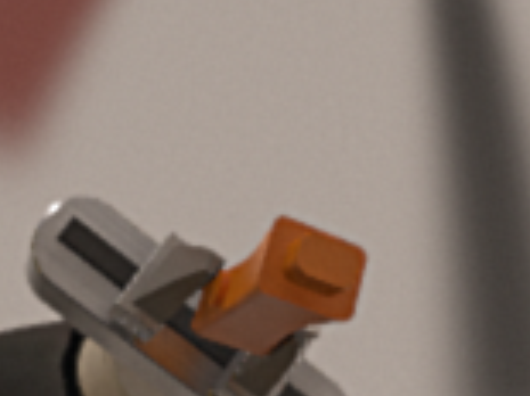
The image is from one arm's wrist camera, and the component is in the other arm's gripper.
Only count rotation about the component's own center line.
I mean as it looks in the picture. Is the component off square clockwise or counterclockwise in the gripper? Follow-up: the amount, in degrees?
19° counterclockwise

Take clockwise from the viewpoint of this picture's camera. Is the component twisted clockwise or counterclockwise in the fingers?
Counterclockwise

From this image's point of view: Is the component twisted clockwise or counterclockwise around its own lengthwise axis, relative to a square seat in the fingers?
Counterclockwise

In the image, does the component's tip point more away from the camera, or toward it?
Toward
